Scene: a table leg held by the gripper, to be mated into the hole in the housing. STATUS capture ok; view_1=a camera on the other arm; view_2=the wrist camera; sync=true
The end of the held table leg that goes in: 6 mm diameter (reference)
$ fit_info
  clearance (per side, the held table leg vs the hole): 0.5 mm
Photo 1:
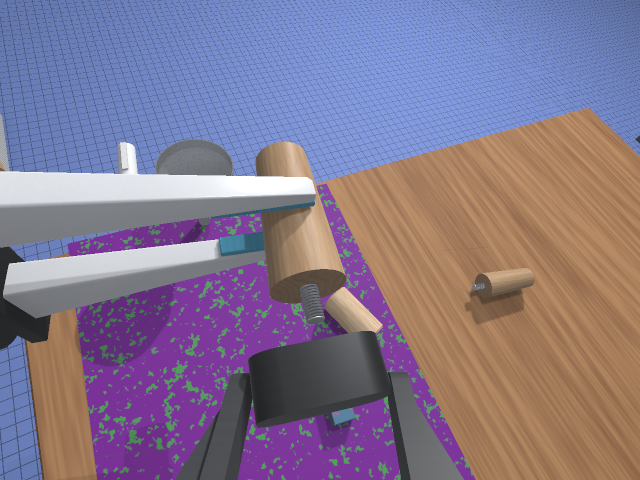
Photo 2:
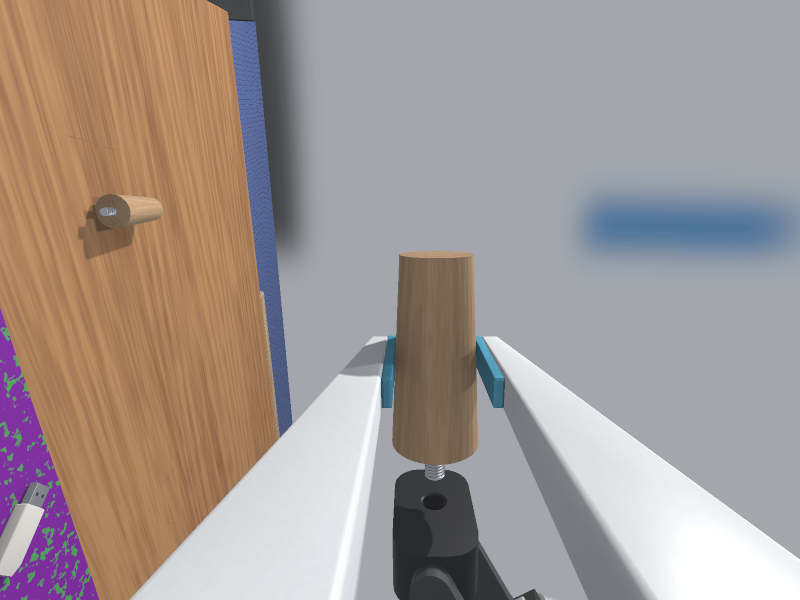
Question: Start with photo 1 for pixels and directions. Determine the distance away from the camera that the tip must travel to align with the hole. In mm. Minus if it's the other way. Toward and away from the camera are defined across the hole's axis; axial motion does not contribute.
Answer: 0.1
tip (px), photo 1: (315, 320)
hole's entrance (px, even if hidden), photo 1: (320, 349)
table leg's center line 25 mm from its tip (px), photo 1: (300, 249)
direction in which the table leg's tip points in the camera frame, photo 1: [0.21, 0.84, -0.50]
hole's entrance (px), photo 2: (433, 501)
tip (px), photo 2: (434, 474)
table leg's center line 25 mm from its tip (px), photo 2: (435, 395)
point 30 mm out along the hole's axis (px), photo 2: (435, 407)
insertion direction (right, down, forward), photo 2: [0.00, 0.98, 0.20]
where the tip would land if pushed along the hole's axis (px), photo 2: (434, 500)
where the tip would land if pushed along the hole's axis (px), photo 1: (322, 348)
